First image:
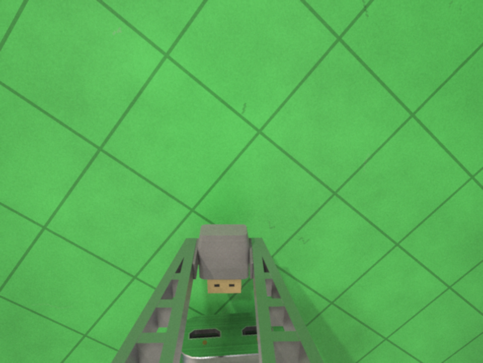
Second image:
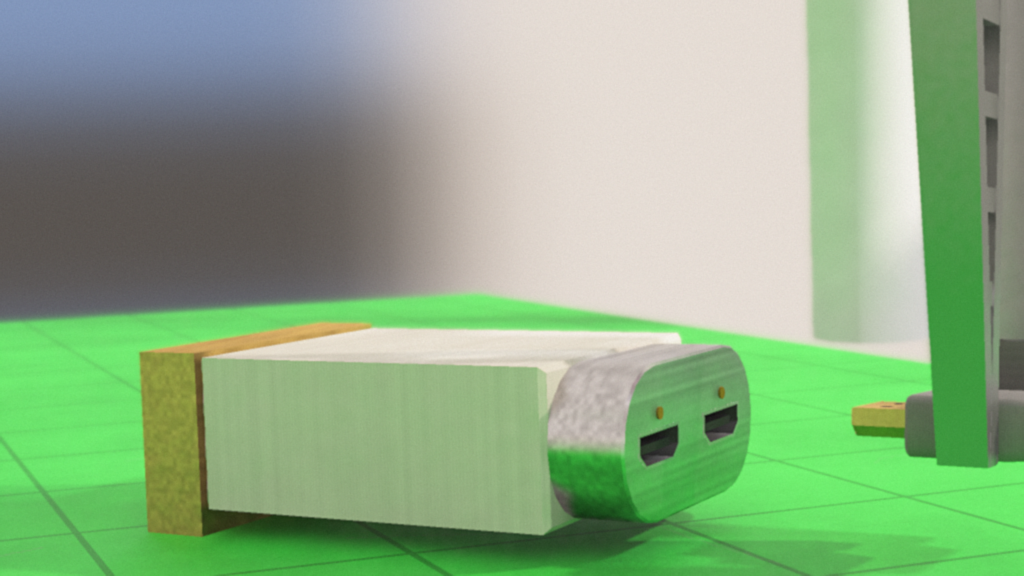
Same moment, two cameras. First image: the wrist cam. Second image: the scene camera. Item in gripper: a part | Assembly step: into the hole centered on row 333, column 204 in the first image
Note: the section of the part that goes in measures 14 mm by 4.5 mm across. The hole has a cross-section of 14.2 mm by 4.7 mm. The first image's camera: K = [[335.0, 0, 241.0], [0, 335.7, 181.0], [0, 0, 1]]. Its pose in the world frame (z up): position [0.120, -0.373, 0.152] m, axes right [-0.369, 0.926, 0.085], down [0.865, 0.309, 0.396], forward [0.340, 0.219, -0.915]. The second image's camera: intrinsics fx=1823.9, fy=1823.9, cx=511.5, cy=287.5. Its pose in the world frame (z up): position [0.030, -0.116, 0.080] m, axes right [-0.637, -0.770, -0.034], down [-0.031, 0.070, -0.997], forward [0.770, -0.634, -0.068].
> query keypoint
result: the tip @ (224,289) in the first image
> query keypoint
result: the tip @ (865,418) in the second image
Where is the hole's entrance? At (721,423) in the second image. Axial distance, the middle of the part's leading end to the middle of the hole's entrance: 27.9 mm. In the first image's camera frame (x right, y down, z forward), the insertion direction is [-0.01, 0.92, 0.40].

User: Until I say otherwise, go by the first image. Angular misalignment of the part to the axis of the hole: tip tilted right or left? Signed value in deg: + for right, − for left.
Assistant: 0

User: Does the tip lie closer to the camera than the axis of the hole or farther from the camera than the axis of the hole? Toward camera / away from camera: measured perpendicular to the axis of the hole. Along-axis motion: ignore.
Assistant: closer

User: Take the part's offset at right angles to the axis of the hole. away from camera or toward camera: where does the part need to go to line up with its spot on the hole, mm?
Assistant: away from camera, 3 mm

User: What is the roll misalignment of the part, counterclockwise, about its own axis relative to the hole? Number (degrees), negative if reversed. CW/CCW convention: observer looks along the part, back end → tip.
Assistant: -4

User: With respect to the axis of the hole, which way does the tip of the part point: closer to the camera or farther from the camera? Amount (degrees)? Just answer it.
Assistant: 0 degrees
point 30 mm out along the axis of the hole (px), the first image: (202,282)
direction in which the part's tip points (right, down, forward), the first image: [-0.01, 0.92, 0.39]
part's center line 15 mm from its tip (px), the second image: (962,423)
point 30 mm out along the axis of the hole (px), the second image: (898,431)
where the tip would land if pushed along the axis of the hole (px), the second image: (698,412)
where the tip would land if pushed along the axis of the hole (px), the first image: (225,337)

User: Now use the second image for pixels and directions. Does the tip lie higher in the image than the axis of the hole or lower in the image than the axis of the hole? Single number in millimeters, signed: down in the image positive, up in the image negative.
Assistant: -2

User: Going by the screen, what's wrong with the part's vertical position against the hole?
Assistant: It's high
